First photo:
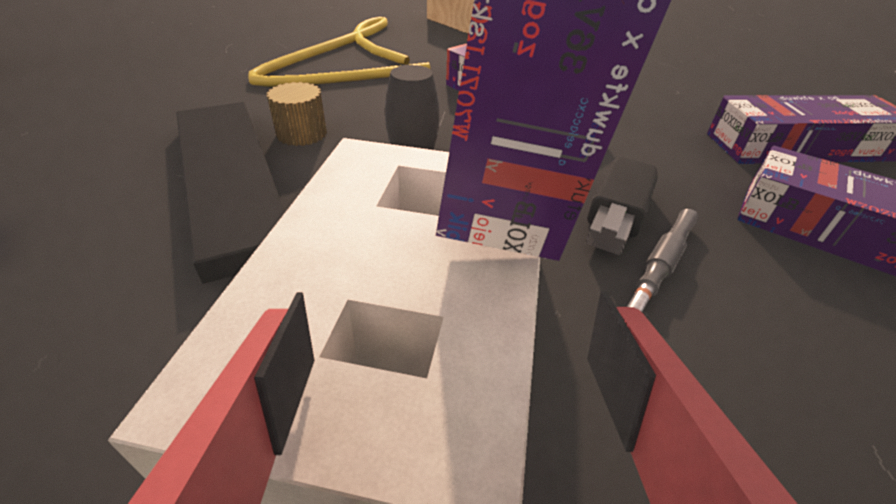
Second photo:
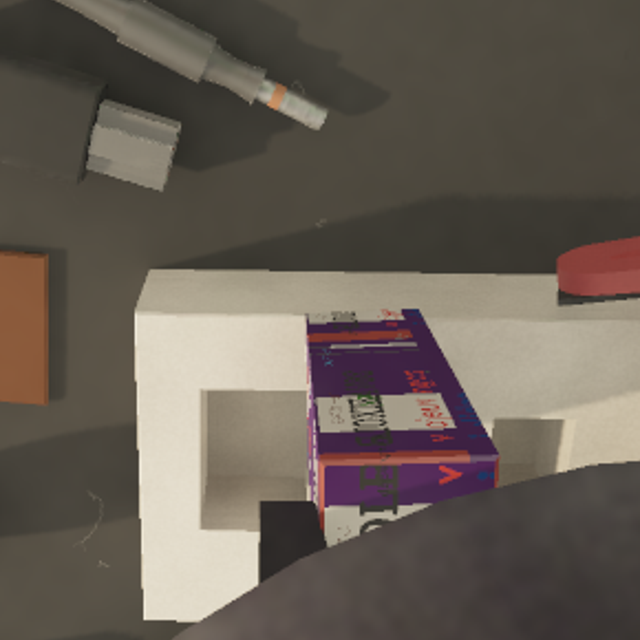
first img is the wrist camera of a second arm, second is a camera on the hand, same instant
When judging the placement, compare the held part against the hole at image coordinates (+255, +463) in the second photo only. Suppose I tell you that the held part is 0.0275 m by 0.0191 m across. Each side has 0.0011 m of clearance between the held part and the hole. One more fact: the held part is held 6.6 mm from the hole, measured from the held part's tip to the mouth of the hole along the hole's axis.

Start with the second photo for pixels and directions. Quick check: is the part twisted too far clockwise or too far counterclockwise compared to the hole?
counterclockwise
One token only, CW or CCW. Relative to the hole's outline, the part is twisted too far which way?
CCW
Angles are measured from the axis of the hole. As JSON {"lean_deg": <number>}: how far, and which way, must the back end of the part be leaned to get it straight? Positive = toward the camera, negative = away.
{"lean_deg": -6}
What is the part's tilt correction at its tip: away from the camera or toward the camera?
The tip needs 6° toward the camera.
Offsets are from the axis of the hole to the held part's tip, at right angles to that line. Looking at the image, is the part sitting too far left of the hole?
No
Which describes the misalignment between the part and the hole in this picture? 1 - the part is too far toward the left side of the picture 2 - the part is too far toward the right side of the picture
2
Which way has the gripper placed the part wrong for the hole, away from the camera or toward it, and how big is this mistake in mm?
Toward the camera, 16.3 mm.
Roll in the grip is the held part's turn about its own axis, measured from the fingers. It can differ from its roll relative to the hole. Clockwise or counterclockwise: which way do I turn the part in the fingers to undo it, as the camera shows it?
clockwise
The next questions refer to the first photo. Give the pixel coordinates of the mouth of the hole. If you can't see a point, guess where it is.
(439, 192)
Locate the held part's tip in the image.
(499, 223)
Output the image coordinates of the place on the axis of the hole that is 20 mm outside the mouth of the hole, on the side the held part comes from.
(441, 125)
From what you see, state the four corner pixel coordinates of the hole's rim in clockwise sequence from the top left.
(398, 165), (496, 179), (486, 223), (375, 206)
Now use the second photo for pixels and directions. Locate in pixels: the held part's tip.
(361, 388)
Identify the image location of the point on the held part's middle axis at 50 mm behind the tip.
(385, 489)
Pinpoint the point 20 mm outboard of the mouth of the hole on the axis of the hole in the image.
(253, 512)
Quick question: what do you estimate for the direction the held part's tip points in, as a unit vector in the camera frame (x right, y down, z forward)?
[0.07, -0.39, 0.92]
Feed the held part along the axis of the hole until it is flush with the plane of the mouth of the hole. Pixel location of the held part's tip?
(358, 375)
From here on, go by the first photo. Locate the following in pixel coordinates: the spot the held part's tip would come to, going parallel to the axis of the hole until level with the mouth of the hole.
(496, 244)
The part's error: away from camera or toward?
Toward the camera.
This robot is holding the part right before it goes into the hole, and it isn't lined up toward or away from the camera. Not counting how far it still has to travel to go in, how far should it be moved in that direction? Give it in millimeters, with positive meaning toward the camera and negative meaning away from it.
-20.3 mm
